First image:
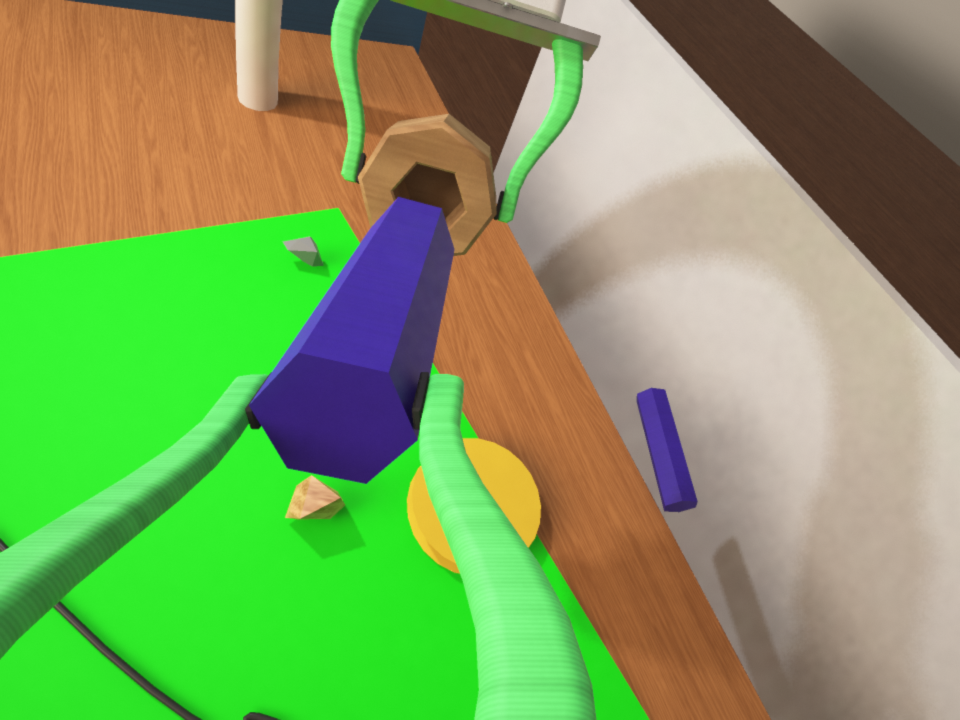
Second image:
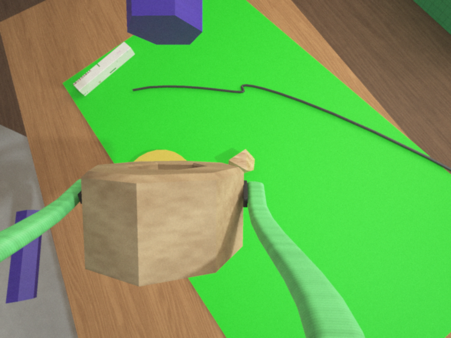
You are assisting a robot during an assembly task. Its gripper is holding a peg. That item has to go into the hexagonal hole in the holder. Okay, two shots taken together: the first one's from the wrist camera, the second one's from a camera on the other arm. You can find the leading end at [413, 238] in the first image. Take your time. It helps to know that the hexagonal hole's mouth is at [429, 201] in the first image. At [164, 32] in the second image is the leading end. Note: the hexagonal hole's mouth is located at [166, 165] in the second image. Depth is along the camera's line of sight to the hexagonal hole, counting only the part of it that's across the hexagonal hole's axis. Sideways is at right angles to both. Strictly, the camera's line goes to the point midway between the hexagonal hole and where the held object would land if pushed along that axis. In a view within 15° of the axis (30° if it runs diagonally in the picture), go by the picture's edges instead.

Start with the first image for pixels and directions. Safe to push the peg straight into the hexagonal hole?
Yes. It's lined up and straight, so push it straight in.
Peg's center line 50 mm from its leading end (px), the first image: [392, 286]
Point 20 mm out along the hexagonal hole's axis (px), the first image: [424, 211]
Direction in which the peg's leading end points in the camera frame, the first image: [0.00, -0.50, 0.87]
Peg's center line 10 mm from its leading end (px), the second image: [164, 8]
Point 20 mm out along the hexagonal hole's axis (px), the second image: [165, 123]
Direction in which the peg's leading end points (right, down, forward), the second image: [-0.01, 1.00, 0.10]
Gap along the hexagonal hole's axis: 60.8 mm
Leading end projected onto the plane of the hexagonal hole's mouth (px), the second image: [166, 165]
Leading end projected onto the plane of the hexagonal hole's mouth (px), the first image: [429, 201]
